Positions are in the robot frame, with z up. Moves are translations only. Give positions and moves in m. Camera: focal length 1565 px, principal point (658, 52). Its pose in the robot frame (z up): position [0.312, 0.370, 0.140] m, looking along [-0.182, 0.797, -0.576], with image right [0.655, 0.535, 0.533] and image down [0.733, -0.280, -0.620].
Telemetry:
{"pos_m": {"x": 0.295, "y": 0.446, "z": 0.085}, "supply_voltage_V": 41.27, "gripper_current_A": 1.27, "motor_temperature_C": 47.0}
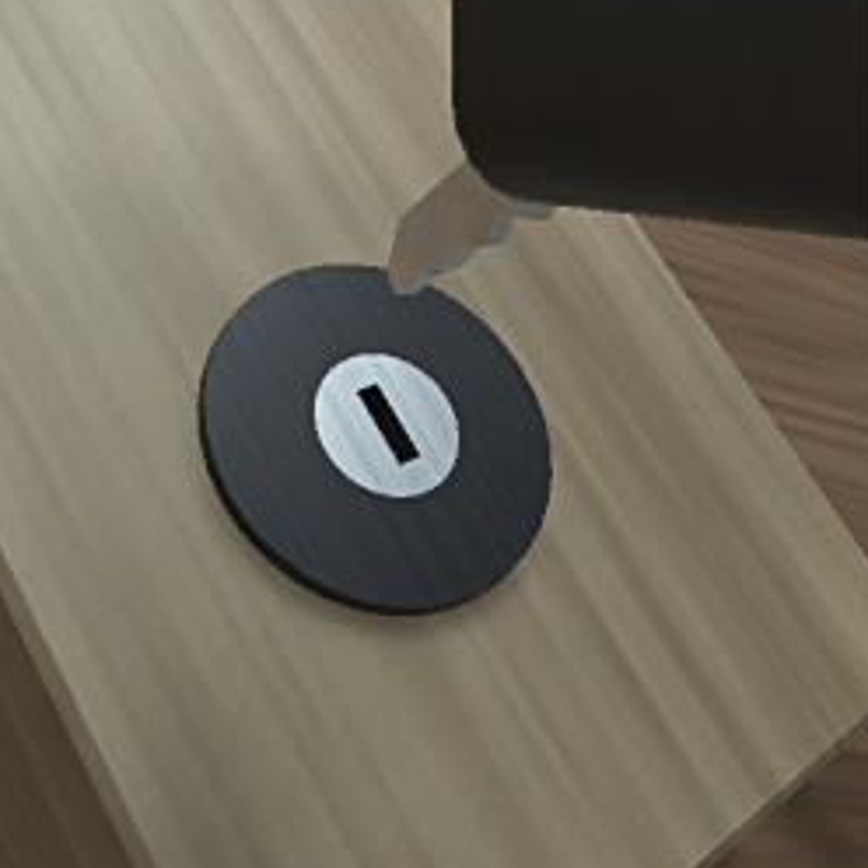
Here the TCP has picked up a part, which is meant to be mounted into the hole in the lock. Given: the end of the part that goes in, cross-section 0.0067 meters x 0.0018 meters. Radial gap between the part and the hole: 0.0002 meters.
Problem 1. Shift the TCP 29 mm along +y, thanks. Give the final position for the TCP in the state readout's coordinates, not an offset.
{"x": 0.295, "y": 0.475, "z": 0.085}
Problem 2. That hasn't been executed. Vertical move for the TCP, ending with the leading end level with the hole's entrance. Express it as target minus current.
{"x": 0.000, "y": 0.000, "z": -0.021}
